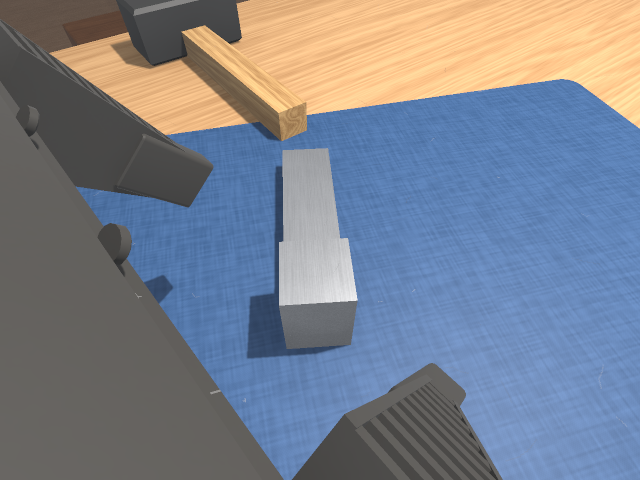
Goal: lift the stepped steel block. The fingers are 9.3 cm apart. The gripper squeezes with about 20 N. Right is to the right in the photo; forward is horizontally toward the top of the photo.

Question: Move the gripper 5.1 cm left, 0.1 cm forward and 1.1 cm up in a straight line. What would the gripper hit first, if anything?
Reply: Nothing
